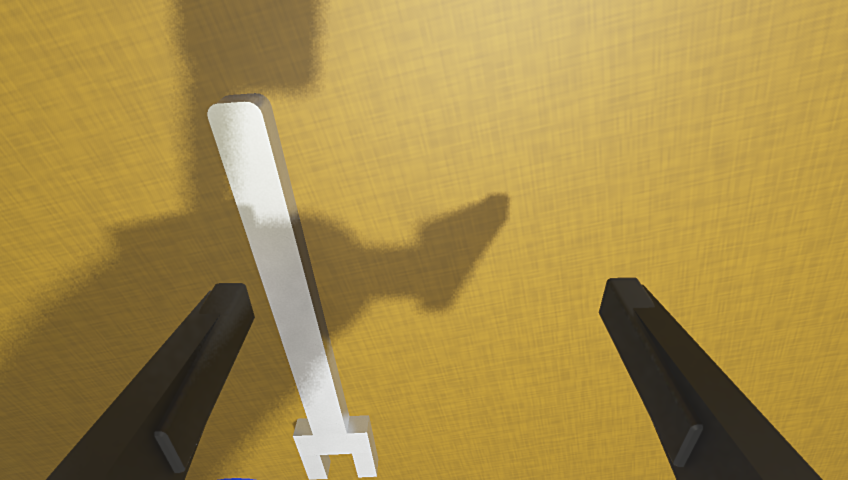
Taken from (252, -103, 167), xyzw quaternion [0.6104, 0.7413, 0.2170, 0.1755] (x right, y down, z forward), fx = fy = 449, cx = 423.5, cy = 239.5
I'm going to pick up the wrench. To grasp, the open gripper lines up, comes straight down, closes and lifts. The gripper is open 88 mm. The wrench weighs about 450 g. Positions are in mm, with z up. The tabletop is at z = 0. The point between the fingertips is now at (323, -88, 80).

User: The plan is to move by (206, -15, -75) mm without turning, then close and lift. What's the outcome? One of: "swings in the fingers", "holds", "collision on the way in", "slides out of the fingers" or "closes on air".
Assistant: swings in the fingers

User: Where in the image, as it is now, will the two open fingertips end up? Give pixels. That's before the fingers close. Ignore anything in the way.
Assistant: (267, 467) and (407, 465)
